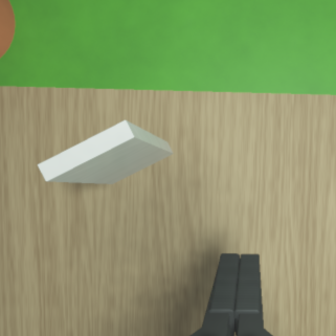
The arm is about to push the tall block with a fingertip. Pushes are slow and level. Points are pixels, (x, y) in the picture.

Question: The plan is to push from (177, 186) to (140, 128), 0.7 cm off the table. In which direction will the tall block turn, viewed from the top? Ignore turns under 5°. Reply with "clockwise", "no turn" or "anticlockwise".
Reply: anticlockwise
